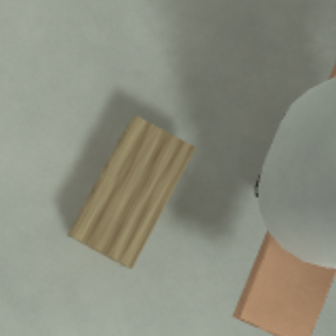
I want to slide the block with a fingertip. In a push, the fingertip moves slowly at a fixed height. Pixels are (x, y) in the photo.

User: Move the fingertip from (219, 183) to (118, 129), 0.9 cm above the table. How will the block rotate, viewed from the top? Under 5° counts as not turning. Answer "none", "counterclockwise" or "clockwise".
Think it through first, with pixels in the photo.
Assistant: In the photo, it goes mostly left.
The center of mass is at (128, 193).
The push's line passes above the center of mass.
Pushing left, above the center of mass, turns it counterclockwise.
Answer: counterclockwise
